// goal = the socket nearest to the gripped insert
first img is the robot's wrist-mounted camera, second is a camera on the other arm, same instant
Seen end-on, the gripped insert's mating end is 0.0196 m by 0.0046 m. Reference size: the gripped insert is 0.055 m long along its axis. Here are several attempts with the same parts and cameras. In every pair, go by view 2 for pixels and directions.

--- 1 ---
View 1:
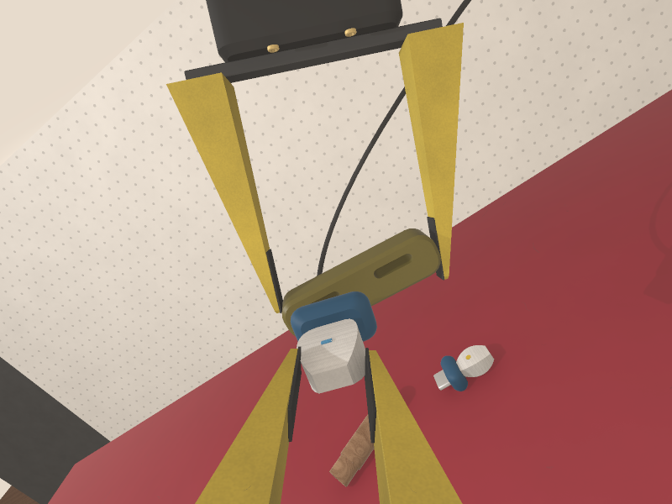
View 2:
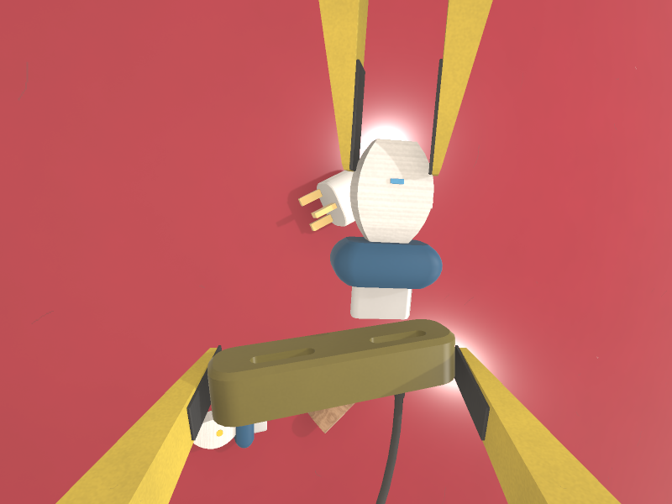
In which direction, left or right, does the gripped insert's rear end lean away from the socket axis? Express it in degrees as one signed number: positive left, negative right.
-6
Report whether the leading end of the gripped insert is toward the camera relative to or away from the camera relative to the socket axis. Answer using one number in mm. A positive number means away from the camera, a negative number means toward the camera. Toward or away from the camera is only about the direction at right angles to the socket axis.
-3.0
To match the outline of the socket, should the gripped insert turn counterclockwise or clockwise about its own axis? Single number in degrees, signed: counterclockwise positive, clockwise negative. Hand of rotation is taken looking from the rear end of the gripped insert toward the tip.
+9
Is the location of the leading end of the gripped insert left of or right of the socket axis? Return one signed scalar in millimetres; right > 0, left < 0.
-5.9
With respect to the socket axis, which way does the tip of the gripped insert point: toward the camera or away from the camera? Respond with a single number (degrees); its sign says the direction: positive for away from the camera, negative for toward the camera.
-2
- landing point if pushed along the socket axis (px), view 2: x=380, y=340
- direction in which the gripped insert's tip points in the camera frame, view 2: [-0.06, 0.98, 0.16]

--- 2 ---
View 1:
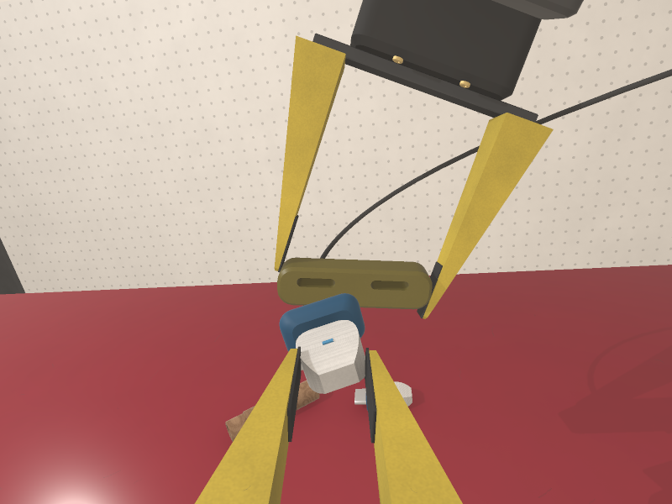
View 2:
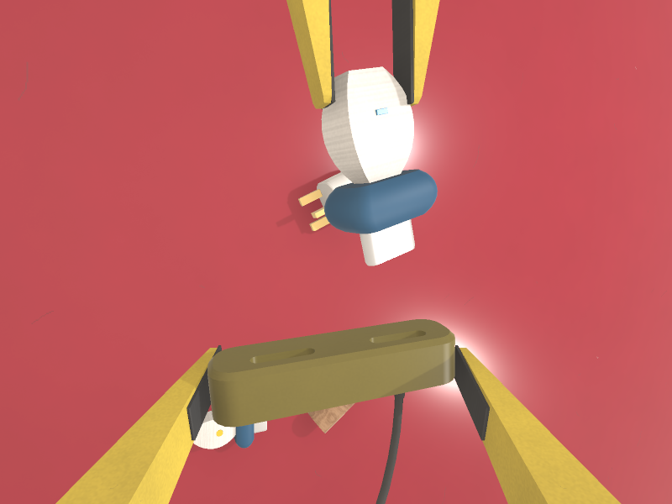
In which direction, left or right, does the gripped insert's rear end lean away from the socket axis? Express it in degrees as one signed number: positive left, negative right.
+8
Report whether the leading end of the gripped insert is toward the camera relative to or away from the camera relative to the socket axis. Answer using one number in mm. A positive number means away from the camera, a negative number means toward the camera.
-0.7
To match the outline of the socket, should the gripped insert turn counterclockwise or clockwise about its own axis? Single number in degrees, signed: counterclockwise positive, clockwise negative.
-17
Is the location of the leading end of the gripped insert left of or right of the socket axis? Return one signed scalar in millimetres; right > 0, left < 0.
-1.7
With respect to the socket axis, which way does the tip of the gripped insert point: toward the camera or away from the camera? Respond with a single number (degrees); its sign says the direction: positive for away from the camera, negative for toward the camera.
+6
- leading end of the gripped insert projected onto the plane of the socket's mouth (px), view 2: x=393, y=337
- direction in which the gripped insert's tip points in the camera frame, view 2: [0.21, 0.94, 0.27]

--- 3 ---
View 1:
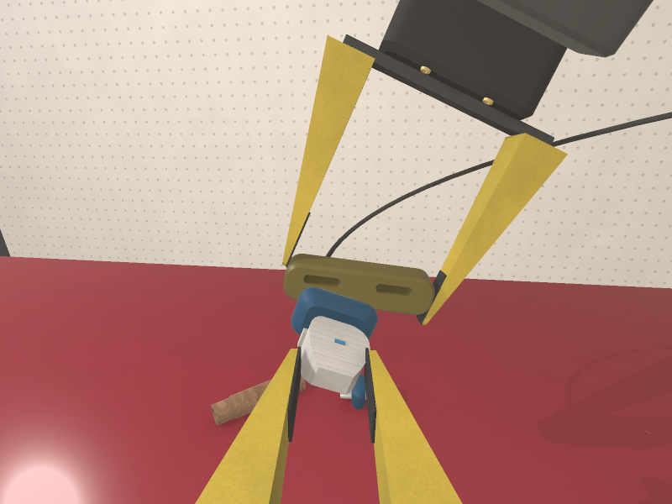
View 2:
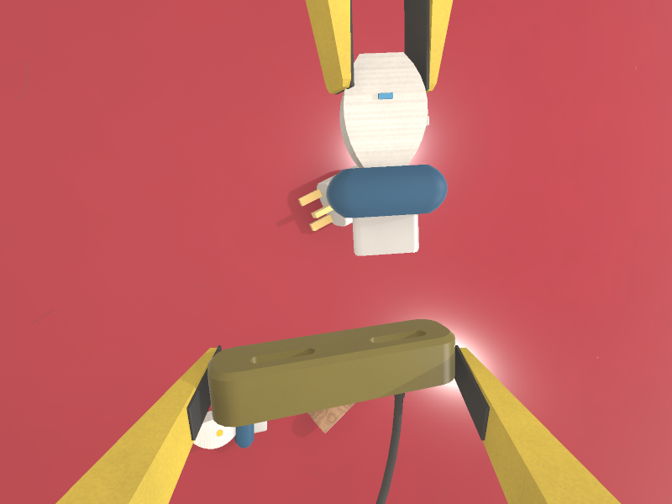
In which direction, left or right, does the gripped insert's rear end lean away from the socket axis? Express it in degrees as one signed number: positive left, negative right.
+1
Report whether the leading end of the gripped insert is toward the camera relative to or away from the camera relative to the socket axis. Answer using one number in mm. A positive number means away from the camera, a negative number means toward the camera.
-8.5
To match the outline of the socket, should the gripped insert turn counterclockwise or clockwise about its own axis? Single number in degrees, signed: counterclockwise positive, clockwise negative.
+12
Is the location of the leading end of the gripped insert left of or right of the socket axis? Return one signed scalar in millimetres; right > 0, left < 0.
-3.1
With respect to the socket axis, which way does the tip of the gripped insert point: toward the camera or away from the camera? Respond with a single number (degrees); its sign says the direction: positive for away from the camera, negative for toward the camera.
-2
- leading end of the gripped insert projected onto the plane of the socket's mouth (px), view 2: x=388, y=347
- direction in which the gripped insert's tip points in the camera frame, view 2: [0.06, 0.99, 0.15]

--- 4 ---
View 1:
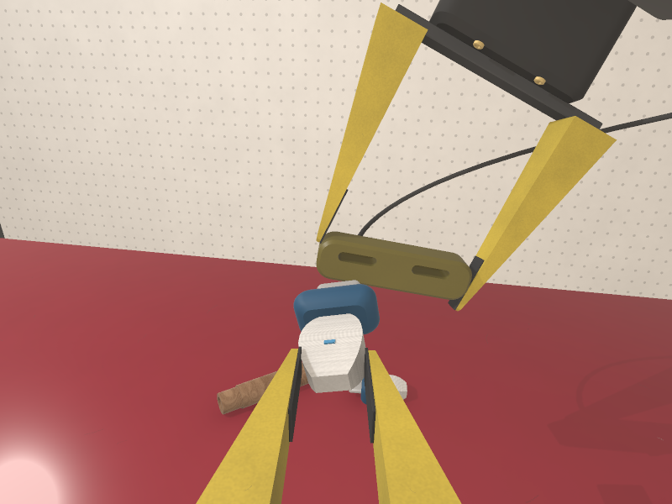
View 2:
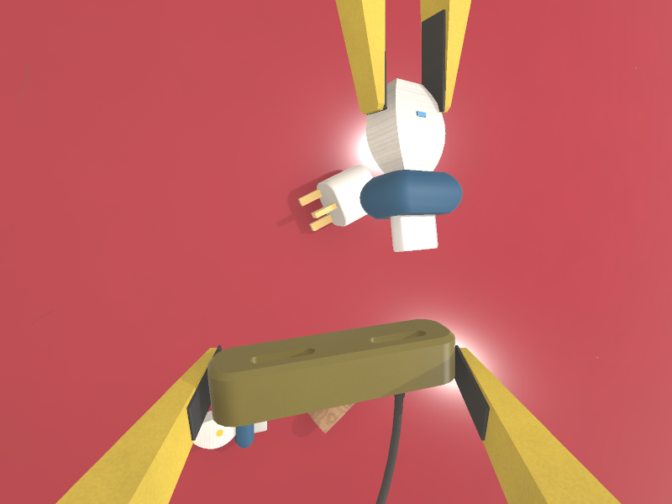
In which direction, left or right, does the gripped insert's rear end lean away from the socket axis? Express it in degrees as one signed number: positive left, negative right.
+4
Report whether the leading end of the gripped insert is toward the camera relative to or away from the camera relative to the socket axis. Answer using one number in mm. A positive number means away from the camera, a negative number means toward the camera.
+7.4
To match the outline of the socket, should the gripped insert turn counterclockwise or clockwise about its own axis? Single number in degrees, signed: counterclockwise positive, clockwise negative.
-20
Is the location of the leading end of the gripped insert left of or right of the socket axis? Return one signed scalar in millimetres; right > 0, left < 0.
+6.4
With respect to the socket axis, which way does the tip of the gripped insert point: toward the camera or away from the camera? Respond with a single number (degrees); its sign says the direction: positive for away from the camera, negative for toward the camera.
-10
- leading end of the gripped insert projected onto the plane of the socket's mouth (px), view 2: x=417, y=328
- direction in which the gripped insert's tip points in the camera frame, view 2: [0.09, 1.00, 0.00]

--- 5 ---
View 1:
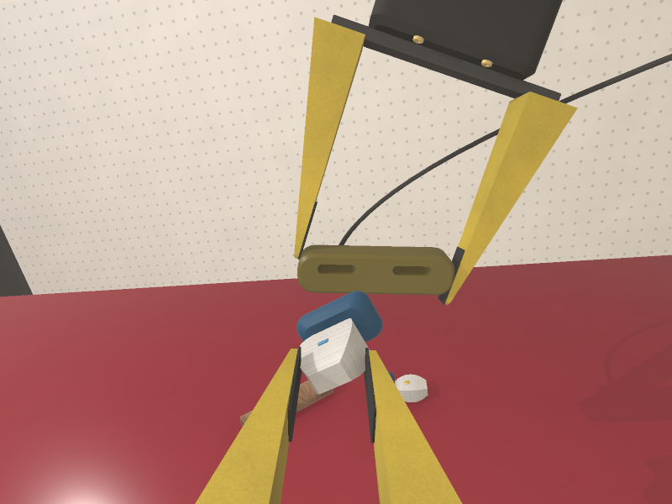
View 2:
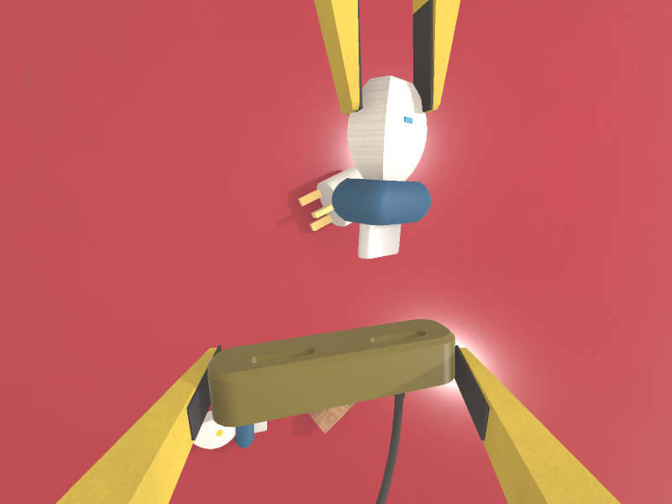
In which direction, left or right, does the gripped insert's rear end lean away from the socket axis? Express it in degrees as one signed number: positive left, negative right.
-6
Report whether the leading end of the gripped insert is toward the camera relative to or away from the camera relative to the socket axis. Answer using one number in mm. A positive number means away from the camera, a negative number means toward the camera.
+6.2
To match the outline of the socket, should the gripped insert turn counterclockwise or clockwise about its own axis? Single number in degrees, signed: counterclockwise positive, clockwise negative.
-31
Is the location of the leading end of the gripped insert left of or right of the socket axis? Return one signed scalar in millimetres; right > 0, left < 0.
-5.8
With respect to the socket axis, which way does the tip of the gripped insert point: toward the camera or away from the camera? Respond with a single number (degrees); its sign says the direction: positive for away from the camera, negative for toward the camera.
0
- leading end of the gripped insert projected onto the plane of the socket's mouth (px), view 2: x=381, y=329
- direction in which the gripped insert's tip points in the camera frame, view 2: [-0.05, 0.98, 0.20]

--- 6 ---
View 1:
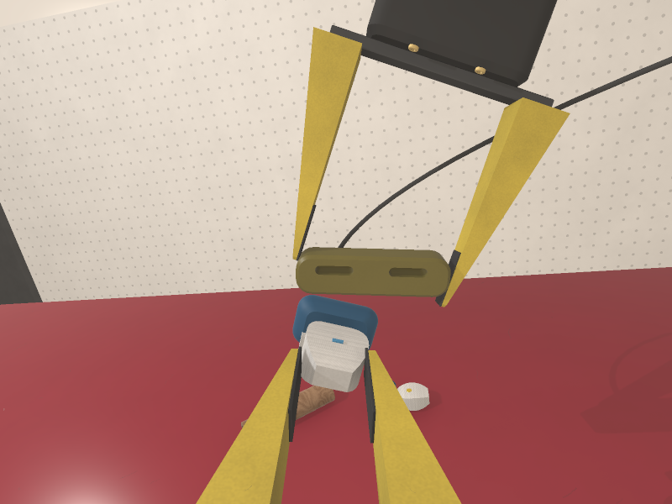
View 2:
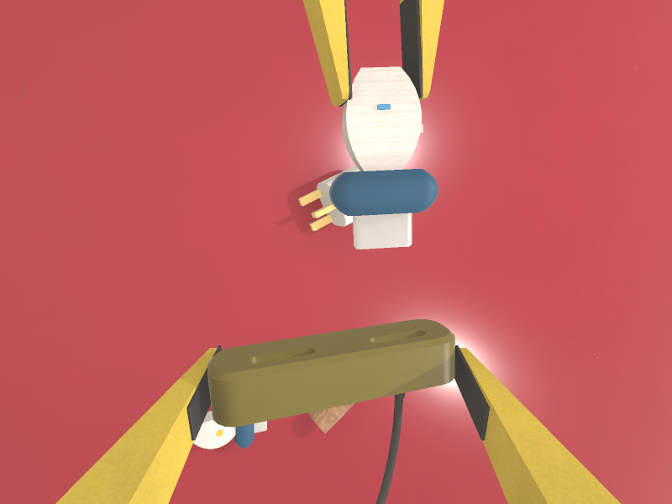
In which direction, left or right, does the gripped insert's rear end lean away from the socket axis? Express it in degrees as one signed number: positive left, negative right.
0
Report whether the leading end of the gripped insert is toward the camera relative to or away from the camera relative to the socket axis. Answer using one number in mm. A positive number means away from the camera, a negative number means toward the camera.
+5.4
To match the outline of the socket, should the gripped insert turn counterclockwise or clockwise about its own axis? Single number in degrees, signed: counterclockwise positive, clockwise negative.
+12
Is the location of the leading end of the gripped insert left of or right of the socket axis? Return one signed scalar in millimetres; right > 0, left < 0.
-4.4
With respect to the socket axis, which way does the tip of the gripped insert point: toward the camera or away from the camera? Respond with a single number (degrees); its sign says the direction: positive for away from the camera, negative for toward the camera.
0
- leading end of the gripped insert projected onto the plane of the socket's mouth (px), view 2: x=385, y=330
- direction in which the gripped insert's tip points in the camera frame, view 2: [0.05, 0.98, 0.19]
